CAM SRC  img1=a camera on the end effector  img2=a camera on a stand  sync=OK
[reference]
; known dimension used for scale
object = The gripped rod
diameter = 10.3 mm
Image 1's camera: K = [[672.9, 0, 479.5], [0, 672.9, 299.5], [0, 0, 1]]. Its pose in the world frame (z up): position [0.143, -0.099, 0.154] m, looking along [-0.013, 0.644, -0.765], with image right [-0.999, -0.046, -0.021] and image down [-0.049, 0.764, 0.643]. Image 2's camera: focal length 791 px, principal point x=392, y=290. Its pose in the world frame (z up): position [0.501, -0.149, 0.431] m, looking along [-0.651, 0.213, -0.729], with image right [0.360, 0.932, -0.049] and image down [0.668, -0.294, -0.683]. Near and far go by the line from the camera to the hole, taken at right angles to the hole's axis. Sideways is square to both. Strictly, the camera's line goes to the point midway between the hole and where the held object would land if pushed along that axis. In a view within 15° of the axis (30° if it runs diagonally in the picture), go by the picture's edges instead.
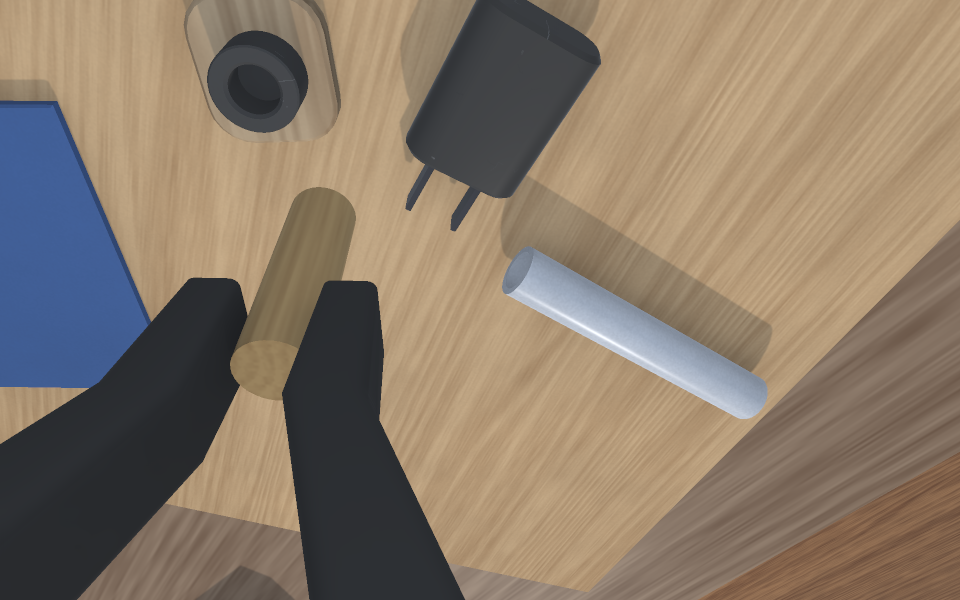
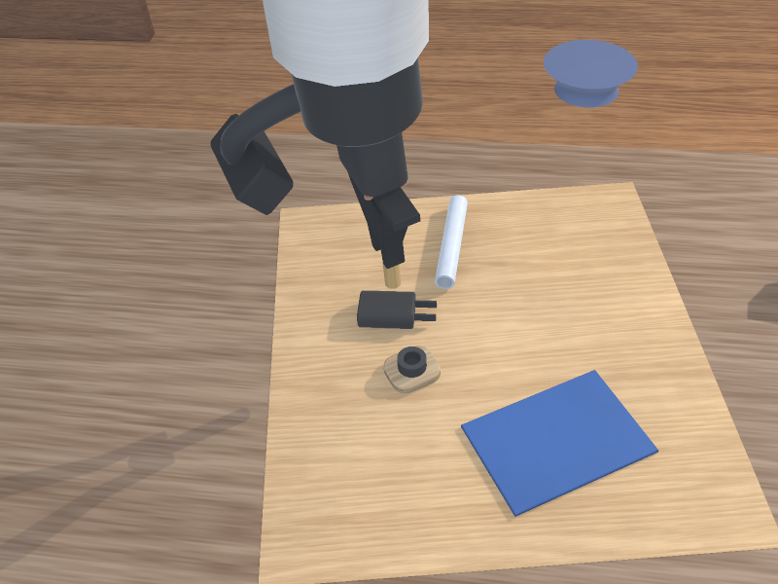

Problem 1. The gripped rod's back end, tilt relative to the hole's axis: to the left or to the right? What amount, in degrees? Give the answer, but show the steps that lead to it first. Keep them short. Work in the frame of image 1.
Tip at x=323, y=215
30 mm back along its center line: x=282, y=344
If it were straight, that would be at x=276, y=345
The difference has a component of 4.9 px to the right
At about 8.12 px/mm, that's 4.9 / 8.12 = 0.6 mm
Its back end leans asin(0.6 / 30) = 1° that way, so its tip points to the left
So: right, 1°
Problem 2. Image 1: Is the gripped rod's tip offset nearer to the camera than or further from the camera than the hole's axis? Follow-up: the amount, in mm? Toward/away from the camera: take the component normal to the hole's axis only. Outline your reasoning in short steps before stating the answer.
Image 1: tip at x=323, y=215, hole at x=253, y=91
Image 2: tip at x=393, y=283, hole at x=411, y=357
Let g be the gap along the axis, d the offset away from image 1's camera, and s the offset to the right in image 1
s ≈ 20.7 mm
In image 1 it looks 9.4 mm out along the axis: 0.49 g + 0.86 d - 0.11 s = 9.4
In image 2 it looks 48.1 mm out along the axis: 0.62 g - 0.15 d + 0.77 s = 48.1
Solving: g = 48.5 mm, d = -14.0 mm
So: nearer, 14.0 mm
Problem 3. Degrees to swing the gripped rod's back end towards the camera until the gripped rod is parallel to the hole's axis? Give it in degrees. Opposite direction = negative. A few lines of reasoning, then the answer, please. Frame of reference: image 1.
Tip at x=323, y=215
30 mm back along its center line: x=282, y=344
If it were straight, that would be at x=276, y=345
The difference has a component of 4.3 px nearer to the camera
At about 5.66 px/mm, that's 4.3 / 5.66 = 0.8 mm
Its back end leans asin(0.8 / 30) = 2° that way, so its tip points further from the camera
So: -2
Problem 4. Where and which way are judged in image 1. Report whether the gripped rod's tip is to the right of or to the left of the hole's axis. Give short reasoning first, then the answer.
Tip at x=323, y=215, hole at x=253, y=91
Gap along the axis ≈ 48.5 mm
Pushed straight in, it lands at x=368, y=92
Its miss has a component of 102.4 px to the right
Scale that way ≈ 4.95 px/mm
Offset = 102.4 / 4.95 = 20.7 mm
So: right
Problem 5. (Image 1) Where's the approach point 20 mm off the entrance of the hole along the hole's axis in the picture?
x=224, y=133
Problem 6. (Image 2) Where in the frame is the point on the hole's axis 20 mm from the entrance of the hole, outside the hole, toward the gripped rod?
x=410, y=338
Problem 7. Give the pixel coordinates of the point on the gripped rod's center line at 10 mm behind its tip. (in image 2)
x=391, y=271
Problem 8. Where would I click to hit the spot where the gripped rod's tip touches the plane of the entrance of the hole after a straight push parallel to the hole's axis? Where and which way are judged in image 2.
x=396, y=331
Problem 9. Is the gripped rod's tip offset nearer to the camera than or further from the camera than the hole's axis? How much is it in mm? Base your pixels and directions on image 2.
further, 23.2 mm
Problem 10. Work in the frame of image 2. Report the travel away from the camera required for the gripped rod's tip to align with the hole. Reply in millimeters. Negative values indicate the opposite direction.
-23.2
